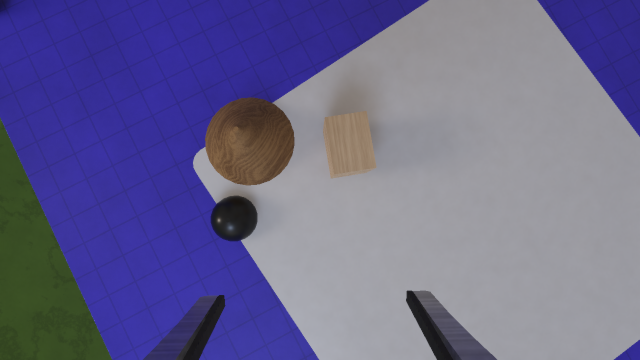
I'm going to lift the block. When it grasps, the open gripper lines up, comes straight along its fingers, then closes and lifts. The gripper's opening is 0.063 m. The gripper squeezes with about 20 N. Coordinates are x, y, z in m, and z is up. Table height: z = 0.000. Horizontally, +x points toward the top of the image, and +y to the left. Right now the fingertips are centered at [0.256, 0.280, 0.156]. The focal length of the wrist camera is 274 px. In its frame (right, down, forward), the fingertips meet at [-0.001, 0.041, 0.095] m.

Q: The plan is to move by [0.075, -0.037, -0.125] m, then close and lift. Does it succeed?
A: Yes

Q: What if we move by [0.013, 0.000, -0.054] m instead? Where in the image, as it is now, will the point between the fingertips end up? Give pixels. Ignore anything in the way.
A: [315, 237]

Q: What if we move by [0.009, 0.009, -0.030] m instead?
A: [295, 253]

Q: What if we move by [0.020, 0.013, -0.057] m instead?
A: [292, 224]

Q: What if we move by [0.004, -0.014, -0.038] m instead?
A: [345, 261]
